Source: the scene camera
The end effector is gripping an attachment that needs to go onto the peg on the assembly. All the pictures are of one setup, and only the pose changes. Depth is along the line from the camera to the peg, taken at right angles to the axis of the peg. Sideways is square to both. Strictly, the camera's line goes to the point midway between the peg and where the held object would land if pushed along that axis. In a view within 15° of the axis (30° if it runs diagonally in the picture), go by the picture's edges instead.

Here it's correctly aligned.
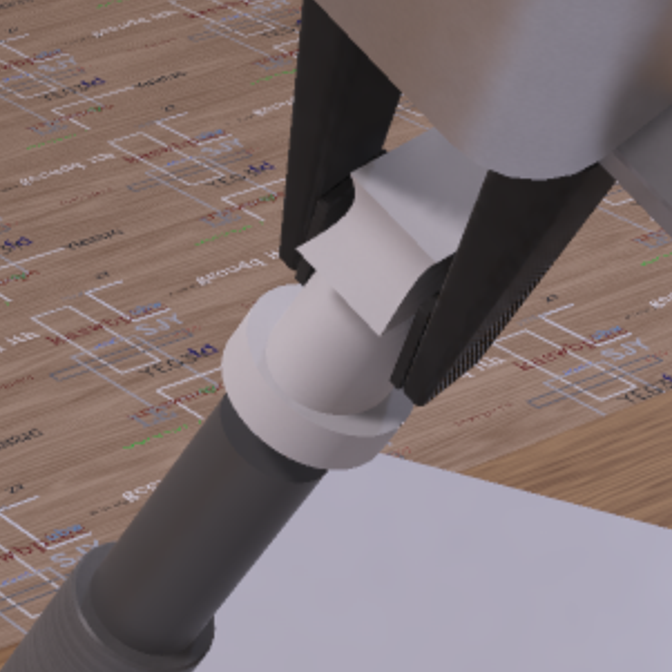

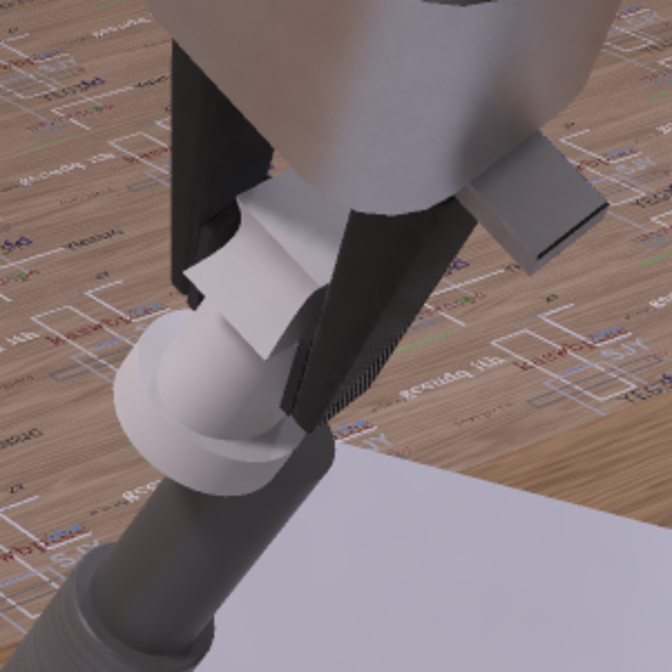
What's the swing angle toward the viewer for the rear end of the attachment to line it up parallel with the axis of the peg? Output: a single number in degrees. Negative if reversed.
1

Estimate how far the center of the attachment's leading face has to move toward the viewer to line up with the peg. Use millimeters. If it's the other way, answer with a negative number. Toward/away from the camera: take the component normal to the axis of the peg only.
-12

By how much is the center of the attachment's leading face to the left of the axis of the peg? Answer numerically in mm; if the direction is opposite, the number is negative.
12
